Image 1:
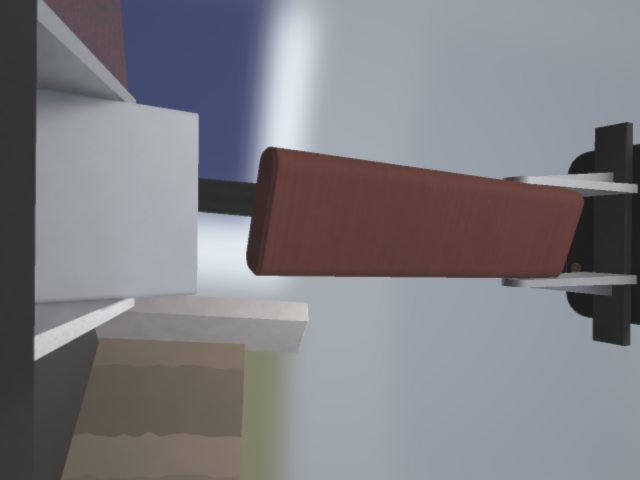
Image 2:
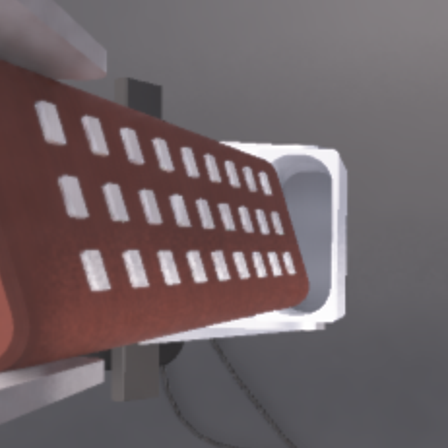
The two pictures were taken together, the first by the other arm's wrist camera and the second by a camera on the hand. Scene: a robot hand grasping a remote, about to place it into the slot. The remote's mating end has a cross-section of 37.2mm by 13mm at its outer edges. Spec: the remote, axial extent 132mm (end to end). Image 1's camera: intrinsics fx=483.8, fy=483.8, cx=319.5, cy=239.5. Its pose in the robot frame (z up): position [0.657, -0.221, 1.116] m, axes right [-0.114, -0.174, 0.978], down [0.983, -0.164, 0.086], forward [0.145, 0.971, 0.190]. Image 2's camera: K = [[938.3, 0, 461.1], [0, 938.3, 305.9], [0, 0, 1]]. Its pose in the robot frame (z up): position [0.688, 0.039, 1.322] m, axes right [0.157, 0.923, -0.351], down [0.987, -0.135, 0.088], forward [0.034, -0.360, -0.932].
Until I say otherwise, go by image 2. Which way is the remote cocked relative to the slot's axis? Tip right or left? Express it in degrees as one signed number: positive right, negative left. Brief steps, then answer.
Tip at (268, 234)
50 mm back along its center line: (197, 228)
If it were straight, that would be at (230, 219)
The difference has a component of 33.5 px left
At about 5.35 px/mm, that's 33.5 / 5.35 = 6.3 mm
Its tail end leans asin(6.3 / 50) = 7° that way, so its tip points right
Final answer: 7

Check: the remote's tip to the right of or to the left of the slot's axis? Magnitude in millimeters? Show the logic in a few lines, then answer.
Tip at (268, 234), slot at (296, 235)
Gap along the axis ≈ 20.3 mm
Pushed straight in, it lands at (279, 238)
Its miss has a component of 17.1 px left
Scale that way ≈ 3.82 px/mm
Offset = 17.1 / 3.82 = 4.5 mm
Final answer: left, 4.5 mm

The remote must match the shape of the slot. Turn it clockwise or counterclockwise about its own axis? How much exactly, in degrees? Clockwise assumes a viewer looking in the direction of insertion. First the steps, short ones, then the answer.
Across its tip, its midline runs from (248, 164) to (289, 303)
Matched to the slot, that would run from (269, 161) to (268, 305)
So it's rolled about 17° counterclockwise
Final answer: clockwise, 17°

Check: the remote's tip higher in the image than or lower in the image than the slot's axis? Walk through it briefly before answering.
Tip at (268, 234), slot at (296, 235)
Gap along the axis ≈ 20.3 mm
Pushed straight in, it lands at (279, 238)
Its miss has a component of 3.3 px toward the bottom of the picture
Scale that way ≈ 3.79 px/mm
Offset = 3.3 / 3.79 = 0.9 mm
Final answer: lower

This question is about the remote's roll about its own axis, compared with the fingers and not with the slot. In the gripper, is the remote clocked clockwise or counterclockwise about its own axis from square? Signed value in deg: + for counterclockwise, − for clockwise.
17

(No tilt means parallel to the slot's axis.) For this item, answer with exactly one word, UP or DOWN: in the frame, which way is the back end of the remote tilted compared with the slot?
DOWN
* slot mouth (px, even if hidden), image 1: (183, 206)
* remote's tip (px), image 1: (258, 211)
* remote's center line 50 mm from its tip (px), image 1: (400, 222)
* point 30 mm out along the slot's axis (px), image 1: (280, 210)
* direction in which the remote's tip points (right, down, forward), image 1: [-0.88, -0.04, -0.47]
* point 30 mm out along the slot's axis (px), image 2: (282, 228)
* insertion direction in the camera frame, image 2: [-0.06, -0.02, 1.00]
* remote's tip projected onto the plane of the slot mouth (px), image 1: (188, 208)

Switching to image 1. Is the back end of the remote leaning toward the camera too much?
Yes

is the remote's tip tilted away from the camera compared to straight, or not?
yes
